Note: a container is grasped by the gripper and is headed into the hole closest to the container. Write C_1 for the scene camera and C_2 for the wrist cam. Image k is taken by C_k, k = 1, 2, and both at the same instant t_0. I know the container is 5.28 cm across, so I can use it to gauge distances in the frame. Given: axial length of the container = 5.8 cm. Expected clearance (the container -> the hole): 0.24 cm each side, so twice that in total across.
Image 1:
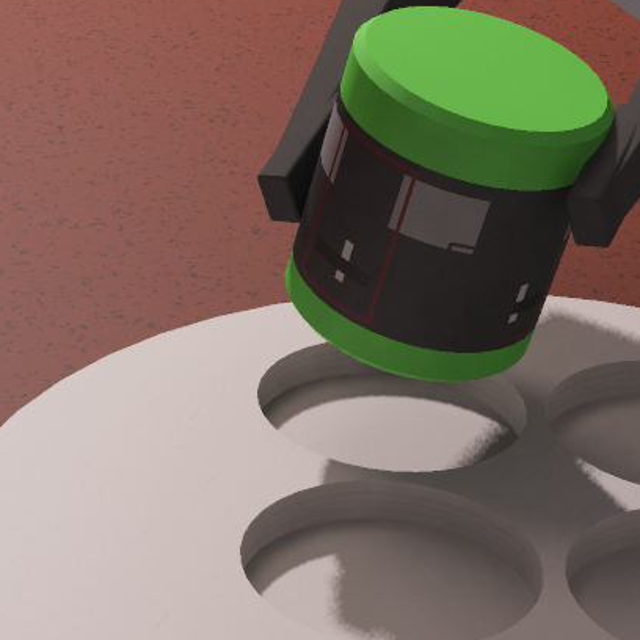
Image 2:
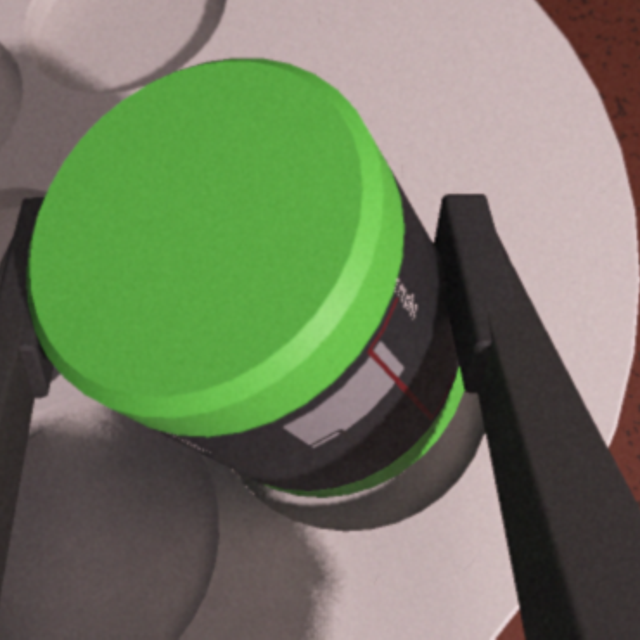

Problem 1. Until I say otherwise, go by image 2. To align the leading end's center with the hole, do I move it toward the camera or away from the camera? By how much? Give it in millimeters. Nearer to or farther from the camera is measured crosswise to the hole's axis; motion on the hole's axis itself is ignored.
away, 0.3 mm

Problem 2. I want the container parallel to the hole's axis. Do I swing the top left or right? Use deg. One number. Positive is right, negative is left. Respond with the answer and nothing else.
11

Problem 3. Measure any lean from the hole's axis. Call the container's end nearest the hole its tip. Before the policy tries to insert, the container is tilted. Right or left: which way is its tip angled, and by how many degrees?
Right, 11 degrees
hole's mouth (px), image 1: [391, 401]
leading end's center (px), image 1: [405, 312]
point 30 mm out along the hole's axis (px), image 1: [405, 275]
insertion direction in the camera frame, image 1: [-0.06, 0.87, 0.49]
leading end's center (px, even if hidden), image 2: [329, 352]
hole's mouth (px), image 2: [346, 385]
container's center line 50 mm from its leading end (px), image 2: [212, 241]
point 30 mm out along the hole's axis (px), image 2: [327, 334]
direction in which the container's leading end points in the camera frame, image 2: [0.39, 0.43, 0.82]
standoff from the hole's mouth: 21.5 mm
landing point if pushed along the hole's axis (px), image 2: [343, 387]
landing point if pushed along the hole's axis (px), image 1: [395, 401]
